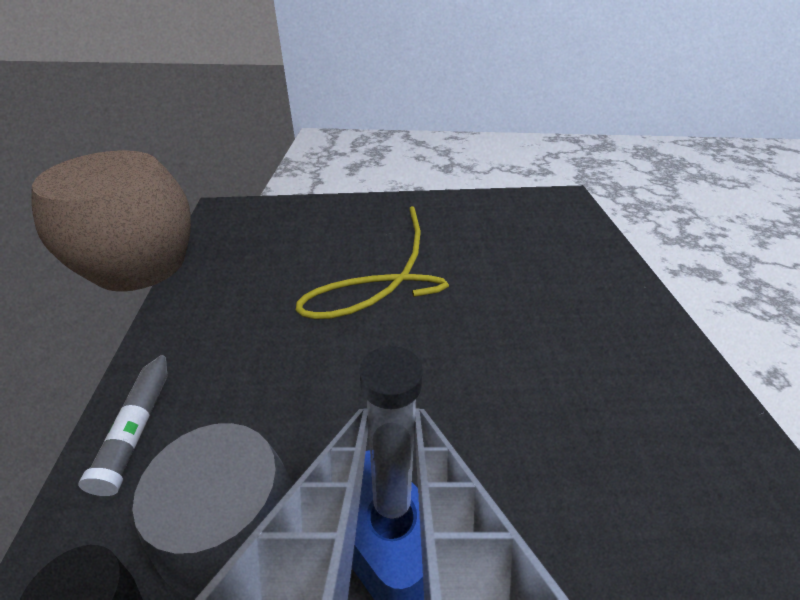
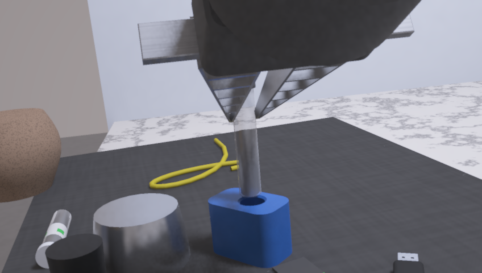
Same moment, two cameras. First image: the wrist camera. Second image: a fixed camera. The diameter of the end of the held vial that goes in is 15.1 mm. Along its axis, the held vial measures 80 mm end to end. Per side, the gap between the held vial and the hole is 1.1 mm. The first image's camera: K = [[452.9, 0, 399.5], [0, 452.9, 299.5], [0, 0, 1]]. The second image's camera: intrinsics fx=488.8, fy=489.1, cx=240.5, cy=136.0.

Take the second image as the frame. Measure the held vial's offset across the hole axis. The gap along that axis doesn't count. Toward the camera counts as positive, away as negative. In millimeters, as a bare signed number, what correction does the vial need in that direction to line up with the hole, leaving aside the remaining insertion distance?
4.4

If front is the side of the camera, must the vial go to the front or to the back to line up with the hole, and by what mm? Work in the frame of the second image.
To the front, 4.4 mm.

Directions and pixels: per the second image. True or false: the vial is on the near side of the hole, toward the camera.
False

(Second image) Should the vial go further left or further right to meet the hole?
right

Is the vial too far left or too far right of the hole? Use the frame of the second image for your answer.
left

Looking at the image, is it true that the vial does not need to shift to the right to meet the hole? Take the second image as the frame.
No
